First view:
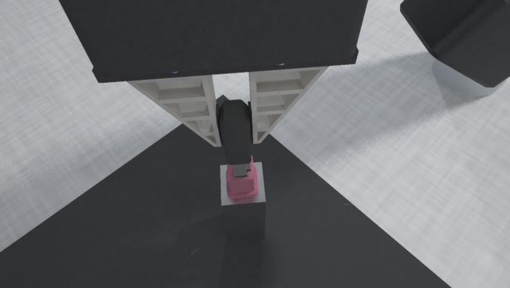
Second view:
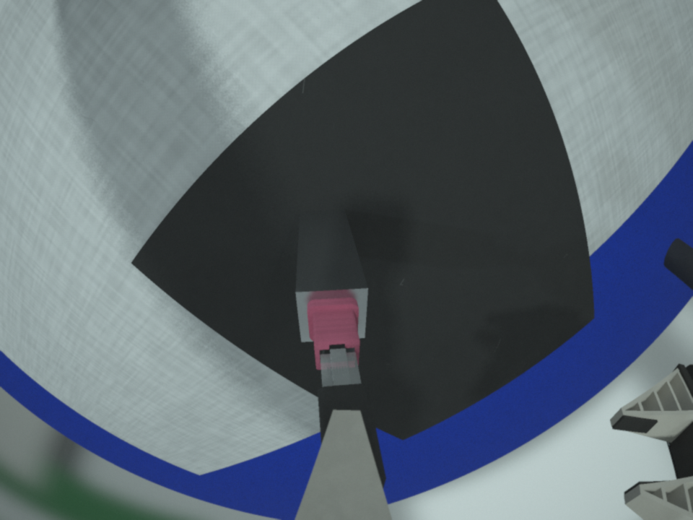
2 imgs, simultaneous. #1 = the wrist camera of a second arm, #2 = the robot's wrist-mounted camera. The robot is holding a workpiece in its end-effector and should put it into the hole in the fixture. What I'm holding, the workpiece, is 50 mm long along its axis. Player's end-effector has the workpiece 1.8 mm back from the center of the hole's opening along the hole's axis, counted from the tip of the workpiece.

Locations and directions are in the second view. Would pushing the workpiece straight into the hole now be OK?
Yes. It's lined up and straight, so push it straight in.
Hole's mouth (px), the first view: (240, 167)
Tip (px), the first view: (240, 166)
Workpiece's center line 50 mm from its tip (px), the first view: (233, 108)
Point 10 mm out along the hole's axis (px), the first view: (239, 158)
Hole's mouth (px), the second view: (337, 355)
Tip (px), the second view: (337, 359)
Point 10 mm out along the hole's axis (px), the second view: (340, 378)
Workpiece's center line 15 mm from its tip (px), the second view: (342, 395)
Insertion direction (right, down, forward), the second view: [-0.11, -0.51, 0.85]
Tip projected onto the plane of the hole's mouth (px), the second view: (337, 355)
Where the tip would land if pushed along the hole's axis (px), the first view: (240, 167)
